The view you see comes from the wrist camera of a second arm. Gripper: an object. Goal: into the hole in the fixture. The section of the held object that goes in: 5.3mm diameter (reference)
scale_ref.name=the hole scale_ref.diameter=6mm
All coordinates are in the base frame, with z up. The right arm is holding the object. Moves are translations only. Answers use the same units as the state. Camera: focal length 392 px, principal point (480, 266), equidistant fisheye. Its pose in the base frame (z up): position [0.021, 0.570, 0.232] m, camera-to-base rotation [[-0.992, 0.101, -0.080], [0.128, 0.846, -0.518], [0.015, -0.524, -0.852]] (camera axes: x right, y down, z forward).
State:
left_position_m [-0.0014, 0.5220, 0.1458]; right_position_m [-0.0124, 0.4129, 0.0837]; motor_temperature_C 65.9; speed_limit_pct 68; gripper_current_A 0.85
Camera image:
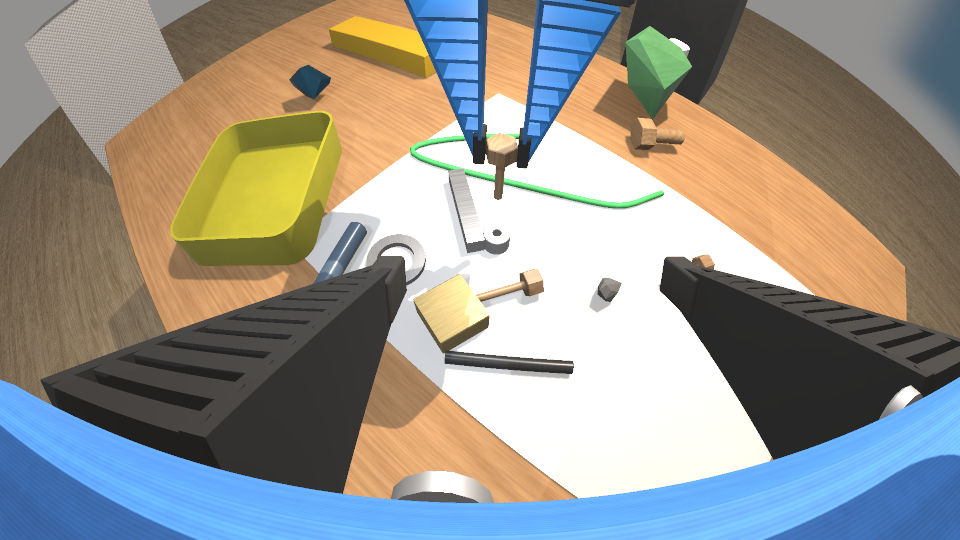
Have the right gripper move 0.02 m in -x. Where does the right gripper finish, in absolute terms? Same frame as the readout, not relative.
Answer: [-0.0324, 0.4129, 0.0837]
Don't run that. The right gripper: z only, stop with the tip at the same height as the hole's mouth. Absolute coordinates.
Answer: [-0.0124, 0.4129, 0.0465]
